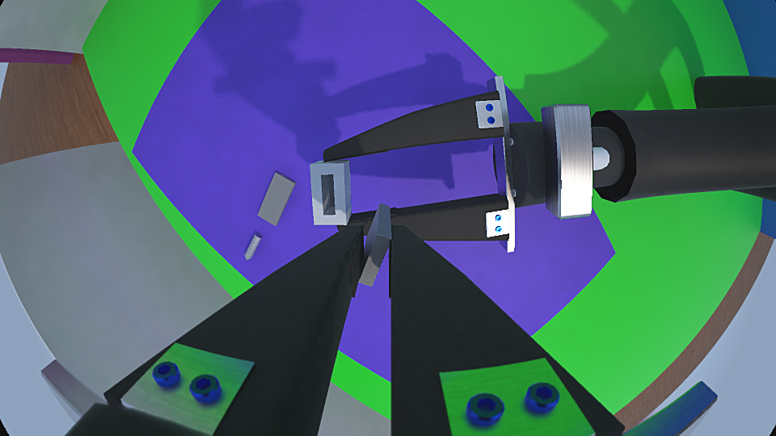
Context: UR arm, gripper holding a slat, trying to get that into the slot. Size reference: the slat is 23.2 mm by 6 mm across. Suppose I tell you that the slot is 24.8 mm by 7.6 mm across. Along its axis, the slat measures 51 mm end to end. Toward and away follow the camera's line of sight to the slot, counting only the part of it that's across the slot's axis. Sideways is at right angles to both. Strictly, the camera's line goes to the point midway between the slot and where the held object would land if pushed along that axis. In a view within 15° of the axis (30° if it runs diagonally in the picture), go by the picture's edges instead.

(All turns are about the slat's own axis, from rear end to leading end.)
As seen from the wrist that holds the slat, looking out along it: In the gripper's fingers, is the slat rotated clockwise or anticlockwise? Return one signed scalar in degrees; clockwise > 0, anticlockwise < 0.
21.3
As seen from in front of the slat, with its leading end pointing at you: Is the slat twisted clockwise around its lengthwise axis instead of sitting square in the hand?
no
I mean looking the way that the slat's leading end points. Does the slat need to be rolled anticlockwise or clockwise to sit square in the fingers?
anticlockwise
